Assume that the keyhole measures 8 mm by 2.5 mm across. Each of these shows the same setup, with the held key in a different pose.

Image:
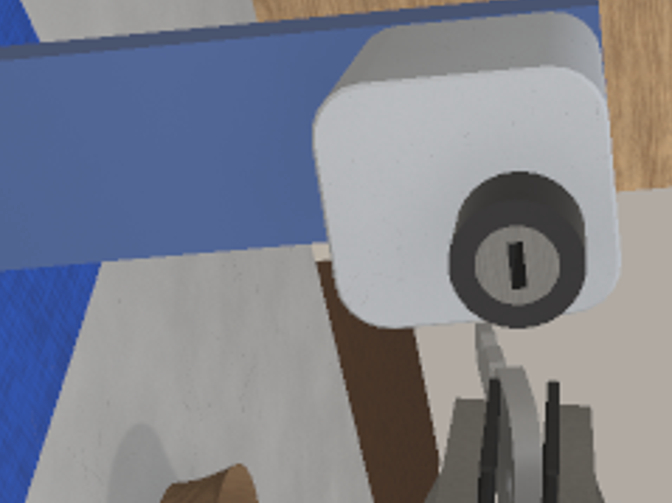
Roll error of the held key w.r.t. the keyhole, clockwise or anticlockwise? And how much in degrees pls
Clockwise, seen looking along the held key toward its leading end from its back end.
6° clockwise
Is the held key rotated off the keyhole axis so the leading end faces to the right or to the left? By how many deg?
10° left
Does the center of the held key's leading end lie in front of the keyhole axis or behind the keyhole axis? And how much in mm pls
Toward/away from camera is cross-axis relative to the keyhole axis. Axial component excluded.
0.0 mm
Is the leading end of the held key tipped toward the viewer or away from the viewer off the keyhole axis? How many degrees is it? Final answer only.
3° away
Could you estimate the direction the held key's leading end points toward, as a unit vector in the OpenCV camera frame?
[-0.17, -0.26, 0.95]

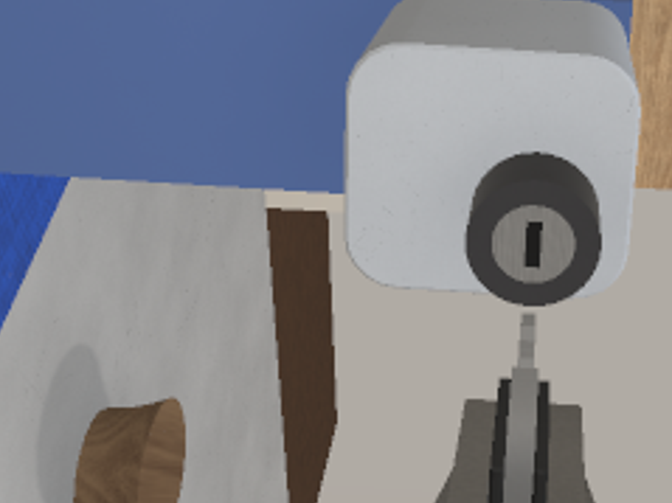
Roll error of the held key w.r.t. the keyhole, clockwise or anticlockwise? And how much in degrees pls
0°
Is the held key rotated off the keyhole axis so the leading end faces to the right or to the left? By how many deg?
0°
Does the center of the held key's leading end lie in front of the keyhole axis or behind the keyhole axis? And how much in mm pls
0.0 mm
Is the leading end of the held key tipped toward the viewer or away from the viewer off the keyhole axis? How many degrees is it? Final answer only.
0°
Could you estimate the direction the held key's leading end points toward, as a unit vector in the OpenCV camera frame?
[0.01, -0.30, 0.95]

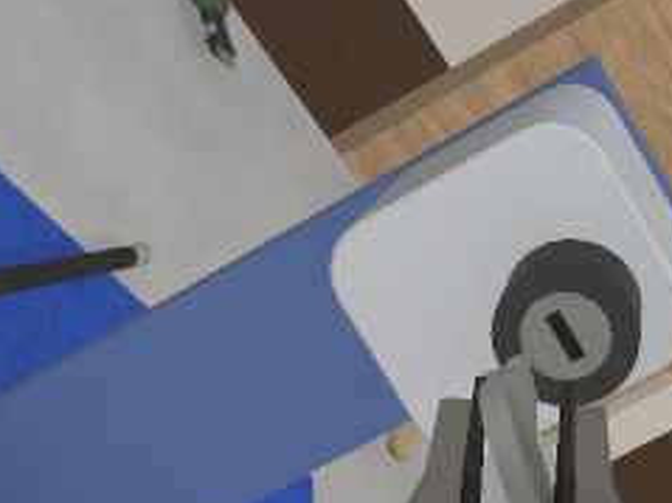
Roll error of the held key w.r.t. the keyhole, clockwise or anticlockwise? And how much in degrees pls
12° clockwise
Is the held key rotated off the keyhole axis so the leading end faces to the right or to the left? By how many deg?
5° left
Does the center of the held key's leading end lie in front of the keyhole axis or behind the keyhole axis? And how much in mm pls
2.5 mm behind
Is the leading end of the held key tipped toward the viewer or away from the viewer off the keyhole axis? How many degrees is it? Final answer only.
5° away
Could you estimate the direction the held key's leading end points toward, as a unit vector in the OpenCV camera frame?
[-0.02, -0.10, 0.99]

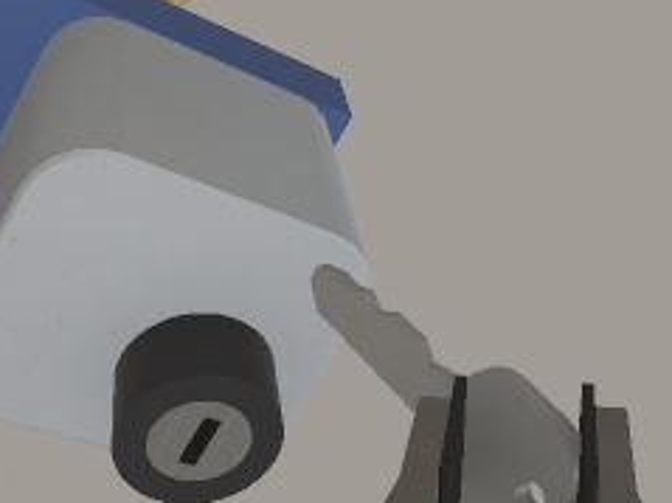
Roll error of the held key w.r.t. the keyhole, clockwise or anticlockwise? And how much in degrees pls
8° anticlockwise
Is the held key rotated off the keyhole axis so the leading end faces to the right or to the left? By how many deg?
29° left
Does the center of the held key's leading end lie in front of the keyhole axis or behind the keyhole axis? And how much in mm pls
24.9 mm in front
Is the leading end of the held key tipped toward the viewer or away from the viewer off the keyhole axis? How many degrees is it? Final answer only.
19° toward
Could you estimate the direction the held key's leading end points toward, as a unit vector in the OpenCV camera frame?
[-0.70, -0.57, 0.44]

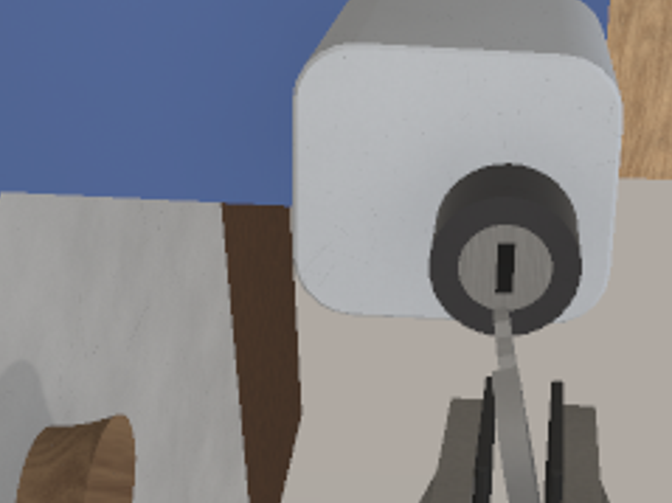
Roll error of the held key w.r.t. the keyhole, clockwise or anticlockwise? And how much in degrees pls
12° anticlockwise
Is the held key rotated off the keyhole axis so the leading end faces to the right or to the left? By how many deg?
4° left
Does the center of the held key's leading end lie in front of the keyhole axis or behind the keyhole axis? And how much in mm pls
3.8 mm behind
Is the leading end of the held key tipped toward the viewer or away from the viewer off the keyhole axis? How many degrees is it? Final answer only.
1° toward
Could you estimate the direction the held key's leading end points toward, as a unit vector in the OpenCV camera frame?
[-0.10, -0.33, 0.94]

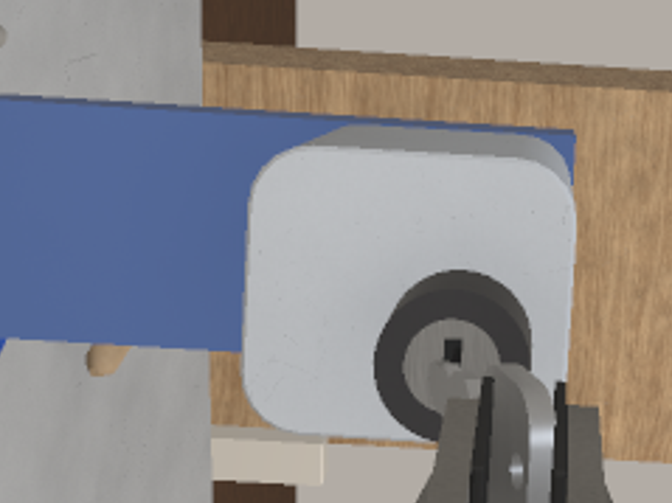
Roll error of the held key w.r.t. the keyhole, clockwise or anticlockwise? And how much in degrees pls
0°
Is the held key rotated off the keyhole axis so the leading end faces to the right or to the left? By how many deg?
19° left
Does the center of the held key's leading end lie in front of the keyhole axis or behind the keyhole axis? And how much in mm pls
0.9 mm behind
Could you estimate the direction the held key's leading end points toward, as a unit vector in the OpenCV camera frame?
[-0.35, -0.08, 0.93]

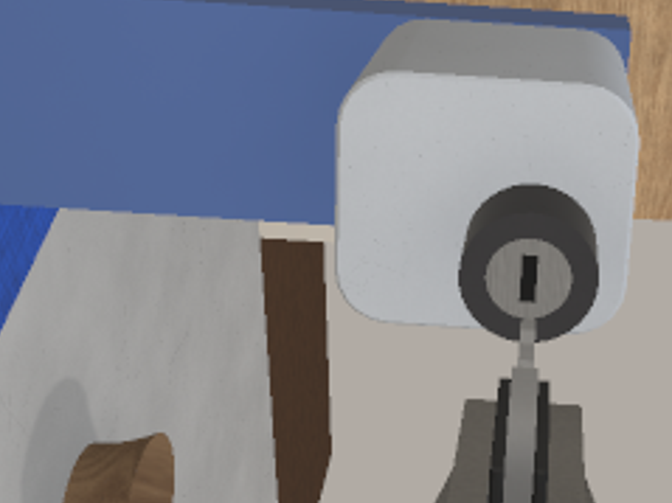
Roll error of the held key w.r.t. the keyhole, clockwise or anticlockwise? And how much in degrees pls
0°
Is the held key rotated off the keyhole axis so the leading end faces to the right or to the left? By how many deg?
0°
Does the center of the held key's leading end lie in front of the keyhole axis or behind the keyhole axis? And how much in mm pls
1.6 mm in front
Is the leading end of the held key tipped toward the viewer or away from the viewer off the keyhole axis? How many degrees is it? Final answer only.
0°
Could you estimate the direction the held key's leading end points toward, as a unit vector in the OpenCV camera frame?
[0.00, -0.28, 0.96]

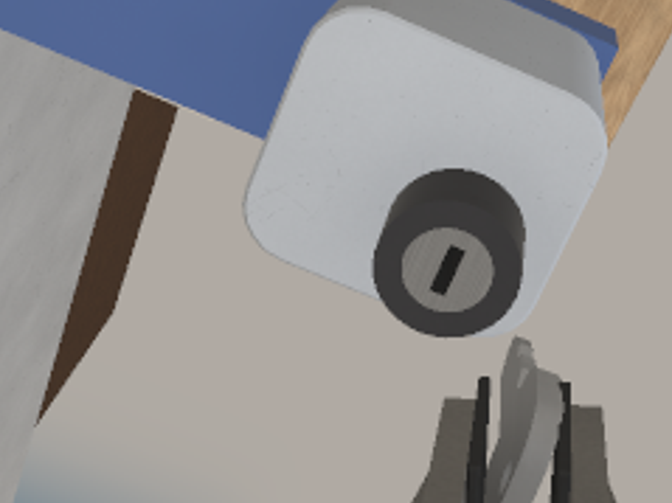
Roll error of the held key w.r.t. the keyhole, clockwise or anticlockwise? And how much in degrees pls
2° anticlockwise
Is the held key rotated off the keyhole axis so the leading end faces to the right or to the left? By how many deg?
1° left
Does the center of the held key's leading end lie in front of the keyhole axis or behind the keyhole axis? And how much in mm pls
5.0 mm behind
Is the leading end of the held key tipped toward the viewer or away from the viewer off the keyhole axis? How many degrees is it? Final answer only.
7° away
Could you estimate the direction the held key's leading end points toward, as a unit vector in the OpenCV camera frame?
[-0.03, -0.19, 0.98]
